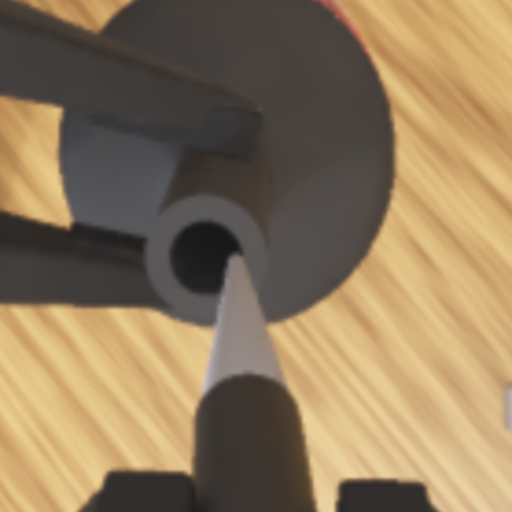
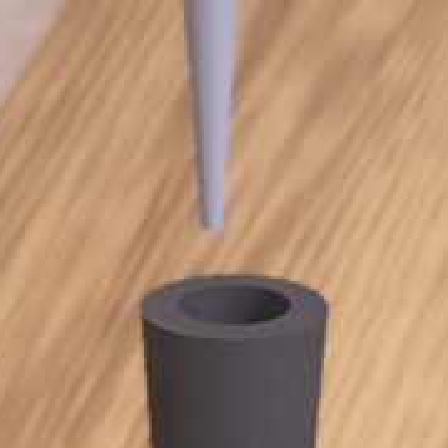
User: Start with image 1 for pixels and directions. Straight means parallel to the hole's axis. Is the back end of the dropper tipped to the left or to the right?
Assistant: right

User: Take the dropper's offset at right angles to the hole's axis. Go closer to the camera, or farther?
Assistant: Farther.

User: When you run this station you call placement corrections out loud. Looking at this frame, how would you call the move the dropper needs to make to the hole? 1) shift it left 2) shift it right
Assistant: 1

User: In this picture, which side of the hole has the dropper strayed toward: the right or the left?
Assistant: It has strayed toward the right.

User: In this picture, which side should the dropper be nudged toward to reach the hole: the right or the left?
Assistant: It should be nudged toward the left.
